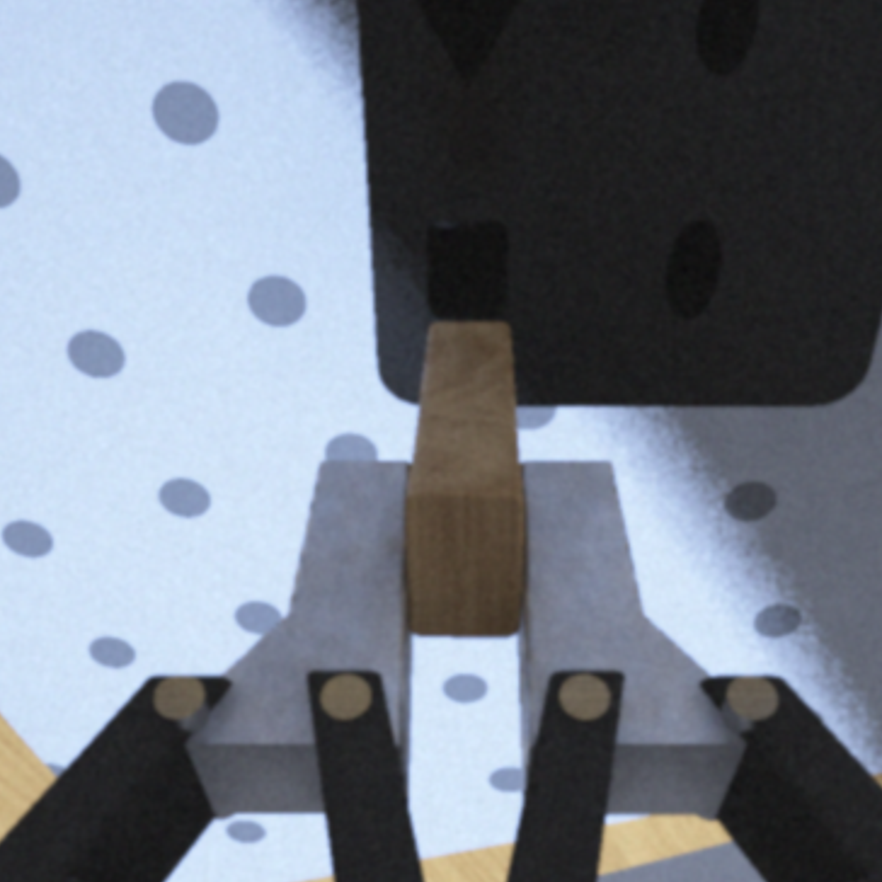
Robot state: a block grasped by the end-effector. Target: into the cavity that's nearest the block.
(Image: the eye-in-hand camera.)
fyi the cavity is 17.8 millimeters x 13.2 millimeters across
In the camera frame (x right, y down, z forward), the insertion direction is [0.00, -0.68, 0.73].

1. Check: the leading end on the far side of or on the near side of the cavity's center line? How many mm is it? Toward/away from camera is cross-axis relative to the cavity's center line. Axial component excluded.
4 mm to the near side
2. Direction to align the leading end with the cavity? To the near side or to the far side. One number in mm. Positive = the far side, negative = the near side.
4
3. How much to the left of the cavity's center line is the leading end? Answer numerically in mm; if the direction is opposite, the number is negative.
0
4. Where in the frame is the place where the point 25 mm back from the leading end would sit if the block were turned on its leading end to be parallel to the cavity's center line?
(469, 490)
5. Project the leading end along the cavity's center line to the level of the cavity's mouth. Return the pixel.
(468, 248)
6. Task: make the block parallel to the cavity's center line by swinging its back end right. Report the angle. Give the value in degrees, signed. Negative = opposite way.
1
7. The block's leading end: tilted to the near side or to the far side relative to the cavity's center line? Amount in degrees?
17 degrees to the far side
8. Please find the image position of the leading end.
(469, 376)
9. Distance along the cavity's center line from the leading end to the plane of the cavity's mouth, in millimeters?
36 mm
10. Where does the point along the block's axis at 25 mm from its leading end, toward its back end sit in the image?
(467, 438)
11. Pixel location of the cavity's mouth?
(467, 271)
